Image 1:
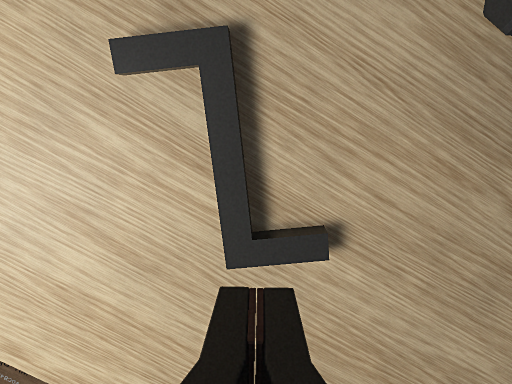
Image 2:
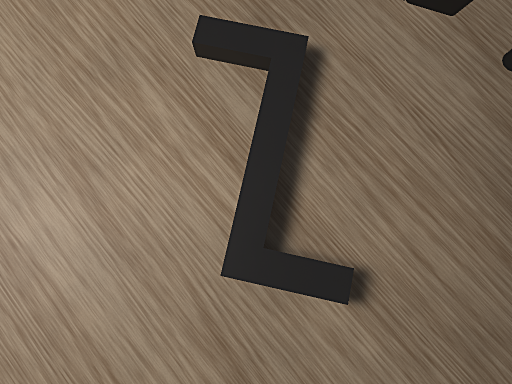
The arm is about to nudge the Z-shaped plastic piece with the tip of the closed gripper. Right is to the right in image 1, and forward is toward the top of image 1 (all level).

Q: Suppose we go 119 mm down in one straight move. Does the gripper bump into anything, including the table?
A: No
